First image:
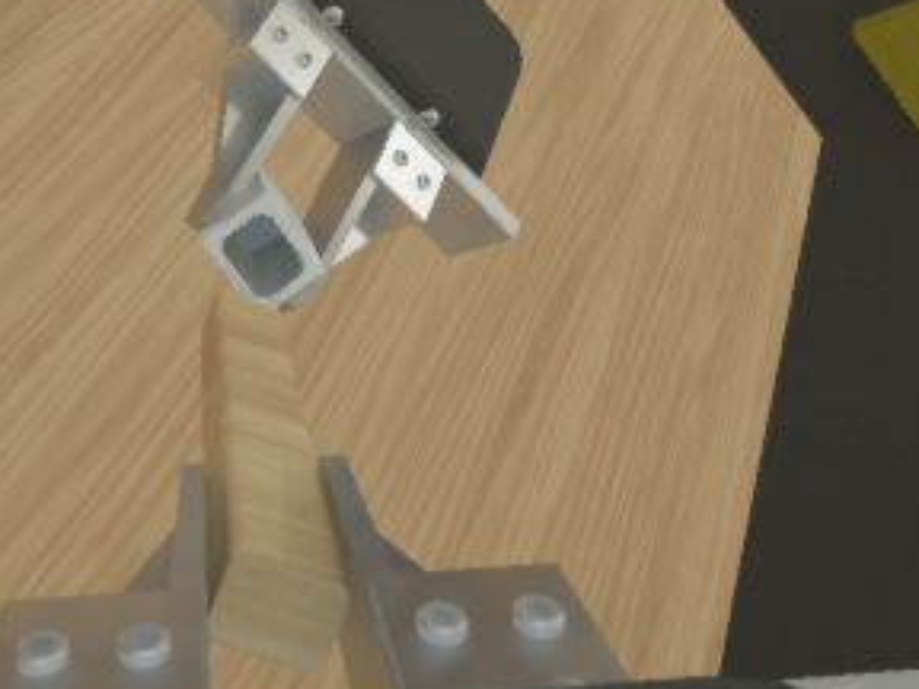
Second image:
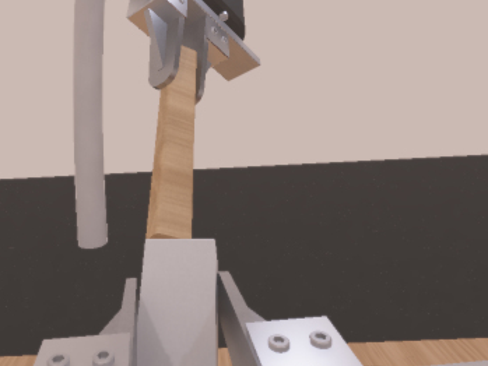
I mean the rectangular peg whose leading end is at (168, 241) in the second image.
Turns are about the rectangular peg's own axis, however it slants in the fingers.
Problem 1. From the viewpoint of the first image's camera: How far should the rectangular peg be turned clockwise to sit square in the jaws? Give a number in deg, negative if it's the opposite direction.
-22
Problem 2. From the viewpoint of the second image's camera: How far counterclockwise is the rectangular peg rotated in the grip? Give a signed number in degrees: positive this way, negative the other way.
+22
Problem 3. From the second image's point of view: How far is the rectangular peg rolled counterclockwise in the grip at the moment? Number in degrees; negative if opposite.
+22
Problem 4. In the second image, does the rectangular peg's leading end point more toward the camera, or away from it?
Toward
